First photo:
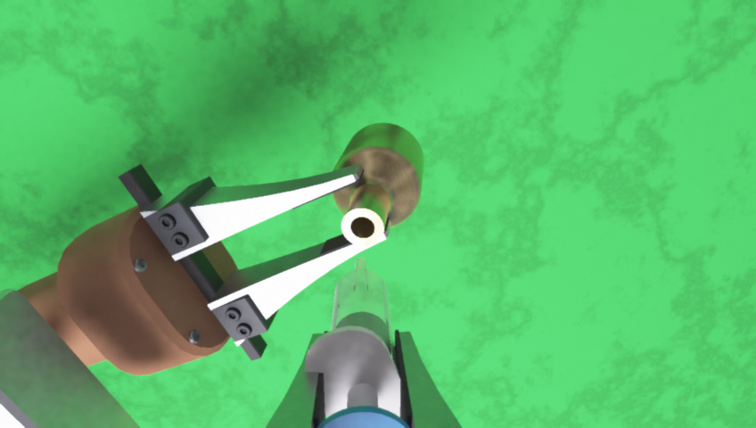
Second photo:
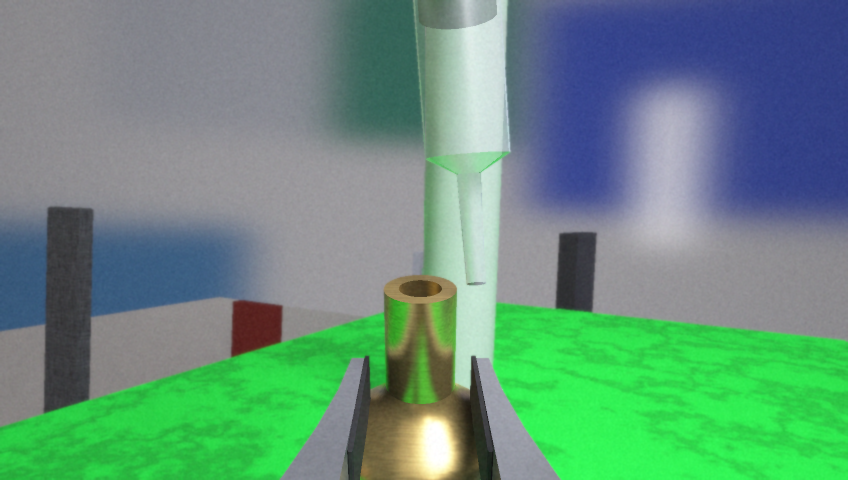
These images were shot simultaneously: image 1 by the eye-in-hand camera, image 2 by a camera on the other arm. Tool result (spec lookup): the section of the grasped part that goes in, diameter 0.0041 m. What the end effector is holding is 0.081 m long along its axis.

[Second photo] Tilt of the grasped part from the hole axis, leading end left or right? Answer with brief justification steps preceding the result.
Leading end at (476, 283)
30 mm back along its center line: (464, 108)
If it were straight, that would be at (482, 106)
The difference has a component of 16.4 px left
At about 6.16 px/mm, that's 16.4 / 6.16 = 2.7 mm
Its tail end leans asin(2.7 / 30) = 5° that way, so its leading end points right
=> Right
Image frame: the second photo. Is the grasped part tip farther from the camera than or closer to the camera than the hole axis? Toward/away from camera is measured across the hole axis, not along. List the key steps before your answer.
The second photo: leading end at (476, 283), hole at (420, 288)
The first photo: leading end at (360, 262), hole at (362, 227)
Let g be the gap along the axis, d the offset away from the second photo's camera, and s the offset to the right in the second photo
s ≈ 9.9 mm
In the second photo it looks 0.8 mm out along the axis: 0.92 g + 0.39 d - 0.02 s = 0.8
In the first photo it looks 2.9 mm across the axis (right is positive): 0.77 d + 0.64 s = 2.9
Solving: g = 3.0 mm, d = -4.5 mm
=> Closer
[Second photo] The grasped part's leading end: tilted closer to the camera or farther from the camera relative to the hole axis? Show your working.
If it were straight, the grasped part would be seen about 68° from end-on
It's seen about 80° from end-on
Its tail end leans 80 - 68 = 12° farther from the camera, so its leading end points closer to the camera
=> Closer
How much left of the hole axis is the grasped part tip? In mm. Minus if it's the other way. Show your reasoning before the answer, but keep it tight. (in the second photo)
Leading end at (476, 283), hole at (420, 288)
Gap along the axis ≈ 3.0 mm
Pushed straight in, it lands at (475, 299)
Its miss has a component of 55.5 px right
Scale that way ≈ 5.58 px/mm
Offset = 55.5 / 5.58 = 9.9 mm
=> -9.9
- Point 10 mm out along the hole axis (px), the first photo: (357, 243)
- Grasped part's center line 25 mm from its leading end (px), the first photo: (361, 297)
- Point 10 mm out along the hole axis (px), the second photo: (420, 236)
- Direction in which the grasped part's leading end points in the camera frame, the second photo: [0.08, 0.99, 0.08]
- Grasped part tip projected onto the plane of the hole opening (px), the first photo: (362, 257)
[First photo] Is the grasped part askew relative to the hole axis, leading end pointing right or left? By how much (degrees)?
6° left
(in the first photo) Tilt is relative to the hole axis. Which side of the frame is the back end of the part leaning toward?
Right
